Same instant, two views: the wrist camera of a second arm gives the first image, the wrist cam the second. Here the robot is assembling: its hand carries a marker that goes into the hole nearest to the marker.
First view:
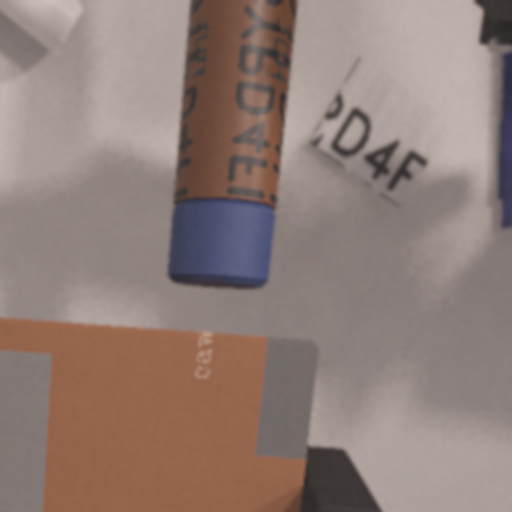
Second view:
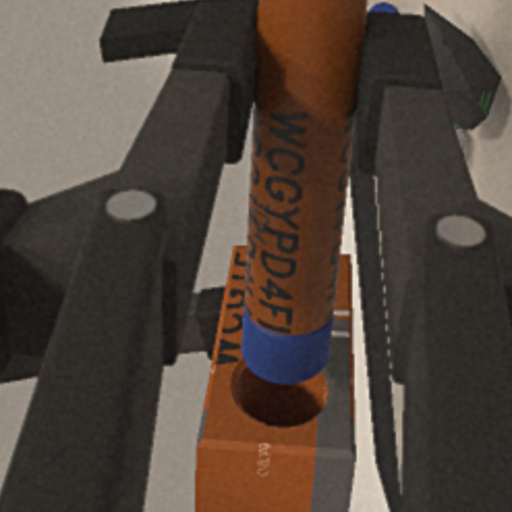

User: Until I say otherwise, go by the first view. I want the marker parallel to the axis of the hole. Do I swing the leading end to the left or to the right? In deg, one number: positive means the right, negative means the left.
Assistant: 0.0

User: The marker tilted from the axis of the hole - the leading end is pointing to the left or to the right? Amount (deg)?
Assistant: 0.0°
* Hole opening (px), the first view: (212, 333)
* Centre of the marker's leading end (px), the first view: (216, 285)
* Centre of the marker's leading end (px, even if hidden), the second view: (285, 352)
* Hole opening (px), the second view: (283, 383)
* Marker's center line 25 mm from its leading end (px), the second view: (293, 246)
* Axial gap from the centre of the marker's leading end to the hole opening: 8.0 mm
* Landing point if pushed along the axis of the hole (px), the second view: (283, 383)
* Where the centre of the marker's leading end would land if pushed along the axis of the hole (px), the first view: (212, 333)
